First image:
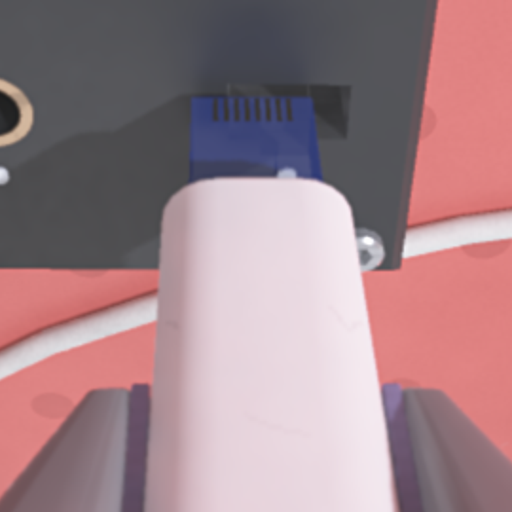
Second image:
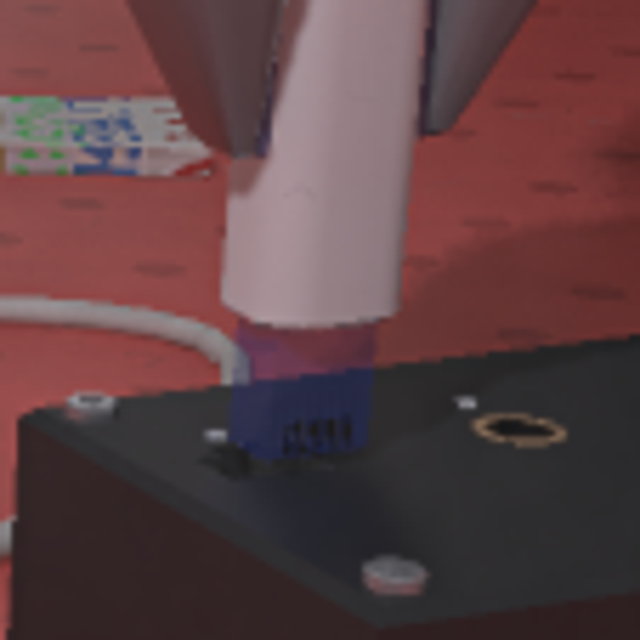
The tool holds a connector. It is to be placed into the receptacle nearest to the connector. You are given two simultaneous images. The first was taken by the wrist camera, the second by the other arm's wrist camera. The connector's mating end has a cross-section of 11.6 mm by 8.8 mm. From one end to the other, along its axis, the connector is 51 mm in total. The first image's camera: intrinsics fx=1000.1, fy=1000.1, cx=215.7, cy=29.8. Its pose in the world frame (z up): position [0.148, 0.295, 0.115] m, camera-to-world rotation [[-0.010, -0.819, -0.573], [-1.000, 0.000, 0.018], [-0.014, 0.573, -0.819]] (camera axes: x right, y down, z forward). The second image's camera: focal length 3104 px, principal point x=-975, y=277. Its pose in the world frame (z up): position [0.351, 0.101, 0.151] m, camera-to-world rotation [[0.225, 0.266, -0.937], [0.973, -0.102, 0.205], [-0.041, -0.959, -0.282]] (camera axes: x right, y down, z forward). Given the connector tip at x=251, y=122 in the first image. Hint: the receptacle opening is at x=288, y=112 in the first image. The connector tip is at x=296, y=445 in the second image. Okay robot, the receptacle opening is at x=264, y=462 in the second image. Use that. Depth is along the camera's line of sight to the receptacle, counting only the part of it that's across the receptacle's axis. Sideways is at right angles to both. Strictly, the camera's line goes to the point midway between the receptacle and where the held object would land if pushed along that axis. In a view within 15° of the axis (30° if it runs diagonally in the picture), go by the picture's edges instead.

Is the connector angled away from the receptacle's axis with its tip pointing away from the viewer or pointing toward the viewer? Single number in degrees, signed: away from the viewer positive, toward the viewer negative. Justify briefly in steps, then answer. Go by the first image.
Tip at x=251, y=122
30 mm back along its center line: x=263, y=377
If it were straight, that would be at x=256, y=385
The difference has a component of 7.9 px toward the viewer
At about 8.37 px/mm, that's 7.9 / 8.37 = 0.9 mm
Its tail end leans asin(0.9 / 30) = 2° that way, so its tip points away from the viewer
Answer: 2
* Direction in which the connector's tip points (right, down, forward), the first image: [0.00, -0.55, 0.84]
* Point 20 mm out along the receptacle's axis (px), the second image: x=278, y=276
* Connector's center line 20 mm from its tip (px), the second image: x=312, y=261
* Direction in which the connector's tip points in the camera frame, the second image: [0.05, 0.95, 0.31]
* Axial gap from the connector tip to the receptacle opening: 1.4 mm
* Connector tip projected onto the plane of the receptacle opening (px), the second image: x=295, y=457
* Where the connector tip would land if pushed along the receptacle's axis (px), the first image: x=250, y=113
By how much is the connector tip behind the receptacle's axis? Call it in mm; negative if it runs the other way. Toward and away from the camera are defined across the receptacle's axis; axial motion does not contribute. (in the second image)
2.3
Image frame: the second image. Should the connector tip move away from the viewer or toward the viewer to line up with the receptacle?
Toward
